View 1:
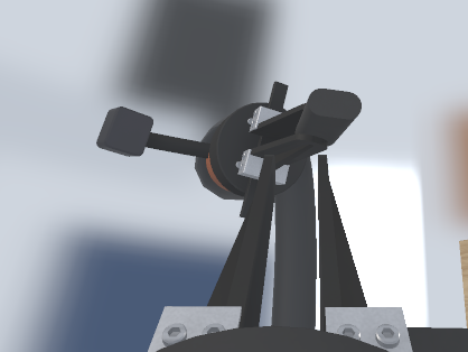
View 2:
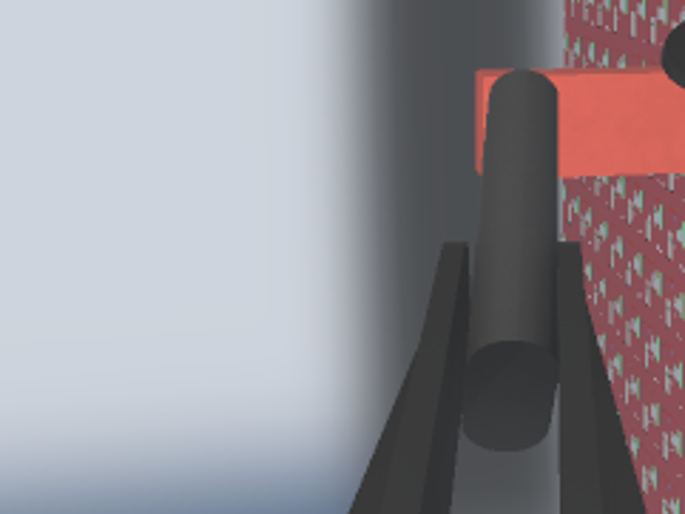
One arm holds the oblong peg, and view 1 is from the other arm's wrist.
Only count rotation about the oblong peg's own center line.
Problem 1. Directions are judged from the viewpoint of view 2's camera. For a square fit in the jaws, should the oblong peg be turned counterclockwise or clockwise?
Counterclockwise

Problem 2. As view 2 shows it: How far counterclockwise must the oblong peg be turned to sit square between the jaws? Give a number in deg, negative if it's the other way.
6

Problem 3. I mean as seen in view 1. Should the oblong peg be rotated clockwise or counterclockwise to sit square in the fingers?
Clockwise

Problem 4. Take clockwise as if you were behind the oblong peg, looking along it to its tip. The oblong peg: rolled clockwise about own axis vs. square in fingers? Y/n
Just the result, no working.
Yes
